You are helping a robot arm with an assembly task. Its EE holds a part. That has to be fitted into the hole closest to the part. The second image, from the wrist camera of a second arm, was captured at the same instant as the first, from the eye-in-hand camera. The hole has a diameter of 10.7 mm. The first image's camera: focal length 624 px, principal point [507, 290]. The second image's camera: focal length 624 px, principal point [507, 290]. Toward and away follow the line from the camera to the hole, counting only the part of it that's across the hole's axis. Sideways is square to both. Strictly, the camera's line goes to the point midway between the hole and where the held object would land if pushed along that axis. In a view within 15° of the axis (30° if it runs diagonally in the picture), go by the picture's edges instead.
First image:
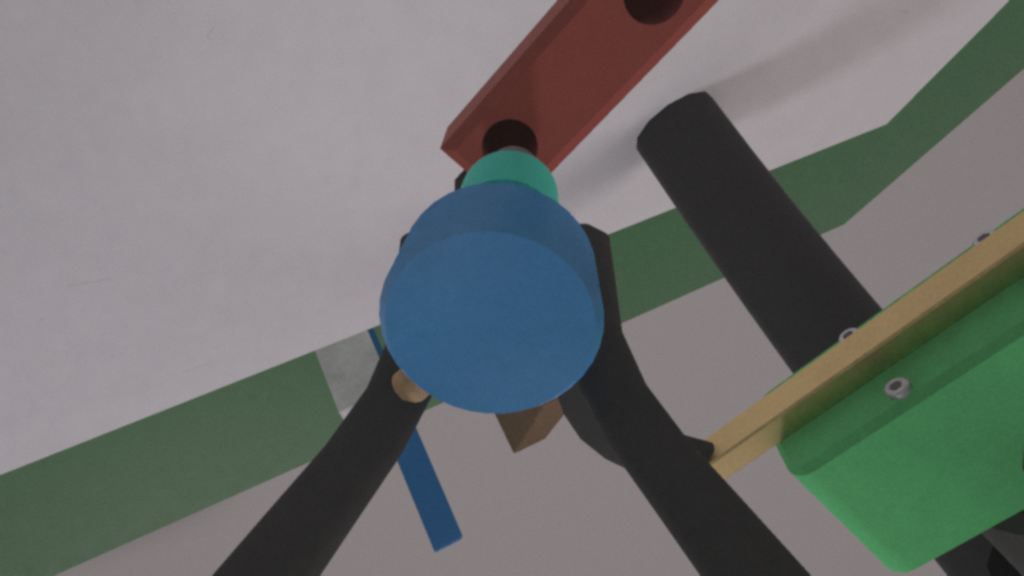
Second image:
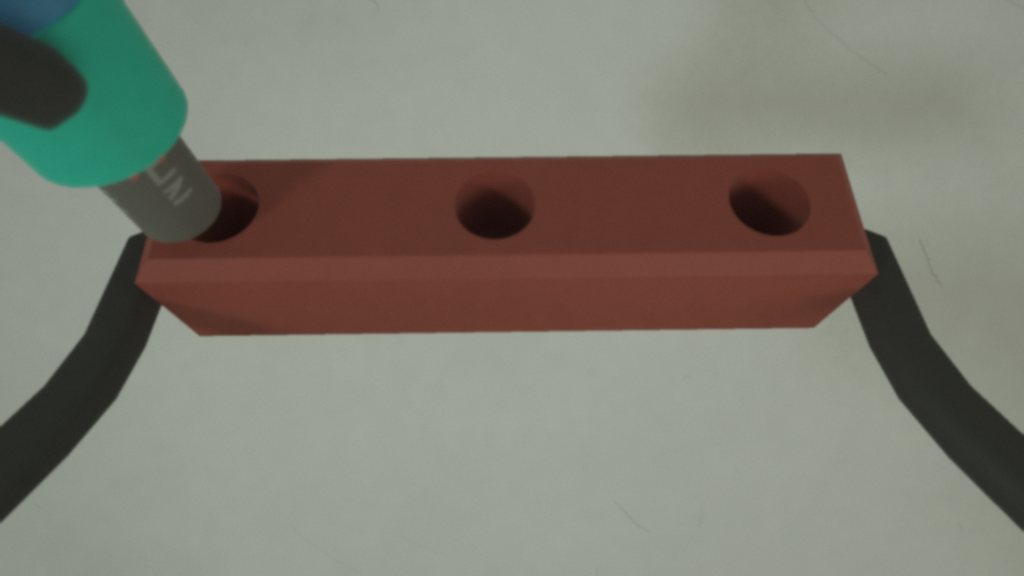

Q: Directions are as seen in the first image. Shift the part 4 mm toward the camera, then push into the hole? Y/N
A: No. Tilt the part's back end 3.4° right, pivoting on its leading end. Then make that move, and push it straight in.
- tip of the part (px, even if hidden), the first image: [513, 172]
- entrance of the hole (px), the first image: [509, 147]
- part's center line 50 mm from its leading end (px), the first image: [494, 297]
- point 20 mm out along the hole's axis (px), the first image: [511, 179]
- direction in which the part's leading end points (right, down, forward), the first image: [0.05, -0.46, 0.89]
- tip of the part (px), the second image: [181, 209]
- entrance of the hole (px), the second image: [217, 207]
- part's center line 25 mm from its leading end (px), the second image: [40, 45]
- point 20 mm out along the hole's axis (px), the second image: [136, 100]
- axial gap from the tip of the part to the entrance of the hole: 4 mm
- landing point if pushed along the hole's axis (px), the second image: [196, 226]
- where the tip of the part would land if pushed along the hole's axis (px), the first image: [512, 166]

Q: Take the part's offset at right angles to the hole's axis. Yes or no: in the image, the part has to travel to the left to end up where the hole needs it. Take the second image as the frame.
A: No

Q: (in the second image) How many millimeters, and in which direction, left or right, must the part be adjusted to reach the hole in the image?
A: 4 mm, right
